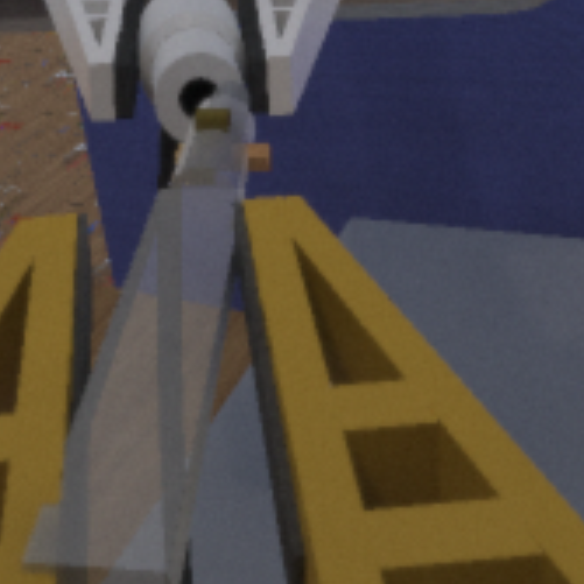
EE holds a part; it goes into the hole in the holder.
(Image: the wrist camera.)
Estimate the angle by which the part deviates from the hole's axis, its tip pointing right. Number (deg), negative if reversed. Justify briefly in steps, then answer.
Tip at [231, 98]
50 mm back along its center line: [152, 386]
If it were straight, that would be at [309, 391]
The difference has a component of 152.8 px left
At about 15.98 px/mm, that's 152.8 / 15.98 = 9.6 mm
Its back end leans asin(9.6 / 50) = 11° that way, so its tip points right
So: 11
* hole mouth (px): [199, 99]
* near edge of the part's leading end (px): [227, 80]
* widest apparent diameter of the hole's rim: 40 px
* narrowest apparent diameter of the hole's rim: 39 px
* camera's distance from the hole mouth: 12.9 cm
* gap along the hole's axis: 1.1 mm
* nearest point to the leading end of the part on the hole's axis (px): [200, 102]
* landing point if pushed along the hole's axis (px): [230, 94]
